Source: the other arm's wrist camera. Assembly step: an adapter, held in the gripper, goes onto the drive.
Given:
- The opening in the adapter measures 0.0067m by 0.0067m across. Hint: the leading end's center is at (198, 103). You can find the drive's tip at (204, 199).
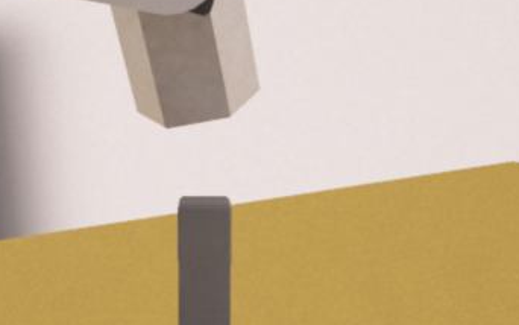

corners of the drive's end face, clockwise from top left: (182, 195), (226, 195), (227, 203), (181, 203)
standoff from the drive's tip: 11.8 mm
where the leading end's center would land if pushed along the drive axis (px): (198, 203)
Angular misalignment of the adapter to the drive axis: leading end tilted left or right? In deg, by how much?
right, 11°
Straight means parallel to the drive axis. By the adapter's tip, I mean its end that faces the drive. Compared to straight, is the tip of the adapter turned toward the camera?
No
